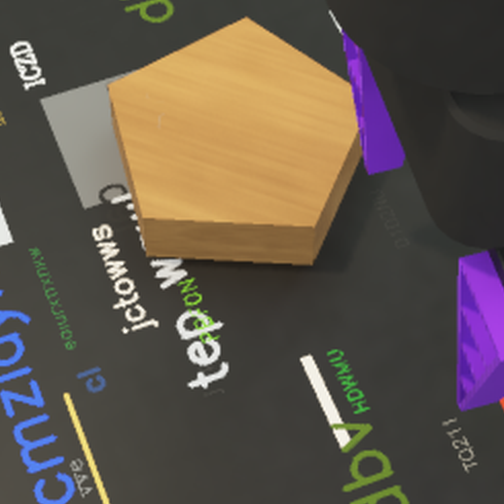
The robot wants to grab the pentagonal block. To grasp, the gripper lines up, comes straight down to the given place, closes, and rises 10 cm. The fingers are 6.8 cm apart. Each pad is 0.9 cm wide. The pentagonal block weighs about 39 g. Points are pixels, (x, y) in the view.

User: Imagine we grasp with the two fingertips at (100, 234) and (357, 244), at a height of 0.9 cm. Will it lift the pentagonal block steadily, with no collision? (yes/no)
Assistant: yes
